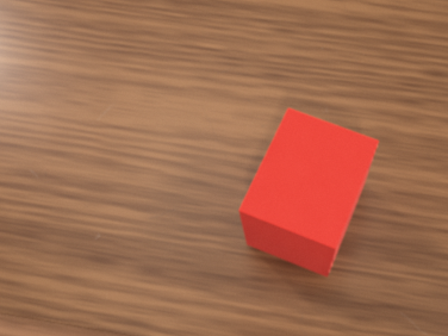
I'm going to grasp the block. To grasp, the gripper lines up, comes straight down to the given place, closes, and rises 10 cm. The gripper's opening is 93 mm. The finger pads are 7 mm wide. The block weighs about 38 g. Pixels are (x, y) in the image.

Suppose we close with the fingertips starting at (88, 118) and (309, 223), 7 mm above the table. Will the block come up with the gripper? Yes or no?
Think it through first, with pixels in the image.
Way in: a finger hits the block at (309, 203).
Answer: No
